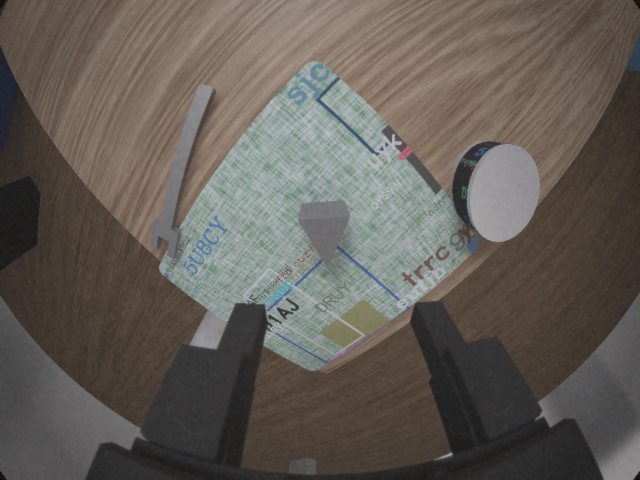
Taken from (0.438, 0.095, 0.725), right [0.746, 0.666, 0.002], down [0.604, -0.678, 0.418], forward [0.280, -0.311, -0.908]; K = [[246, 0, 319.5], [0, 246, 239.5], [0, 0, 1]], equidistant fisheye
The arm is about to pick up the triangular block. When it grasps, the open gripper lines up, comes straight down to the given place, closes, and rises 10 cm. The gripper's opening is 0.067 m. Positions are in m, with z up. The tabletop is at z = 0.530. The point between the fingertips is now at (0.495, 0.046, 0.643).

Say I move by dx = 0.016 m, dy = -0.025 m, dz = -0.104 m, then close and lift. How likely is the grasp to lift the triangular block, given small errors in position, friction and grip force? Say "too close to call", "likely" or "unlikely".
too close to call

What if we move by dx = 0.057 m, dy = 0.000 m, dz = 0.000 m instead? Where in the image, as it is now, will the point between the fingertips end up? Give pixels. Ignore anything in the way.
(411, 359)

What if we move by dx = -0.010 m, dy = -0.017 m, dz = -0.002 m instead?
(300, 321)

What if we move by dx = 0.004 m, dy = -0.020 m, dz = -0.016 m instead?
(318, 320)
